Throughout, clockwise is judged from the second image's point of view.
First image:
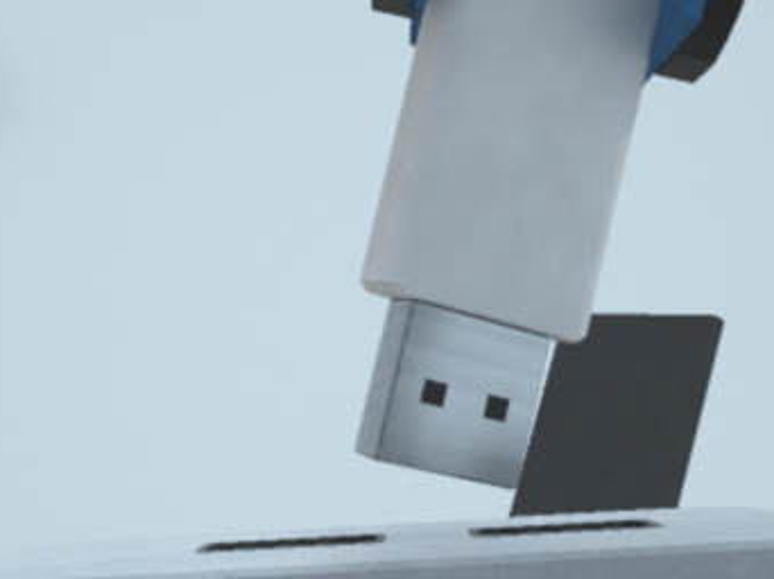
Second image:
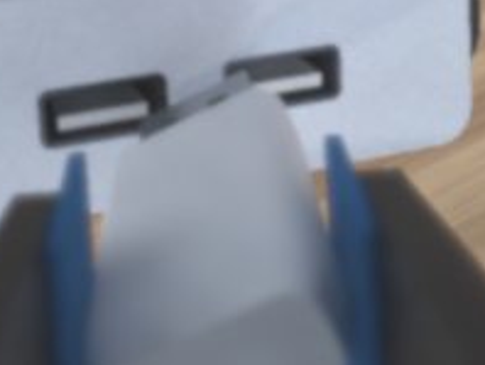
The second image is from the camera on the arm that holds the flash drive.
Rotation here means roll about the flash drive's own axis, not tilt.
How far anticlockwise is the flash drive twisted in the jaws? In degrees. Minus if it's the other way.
+23
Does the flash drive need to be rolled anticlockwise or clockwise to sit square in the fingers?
clockwise
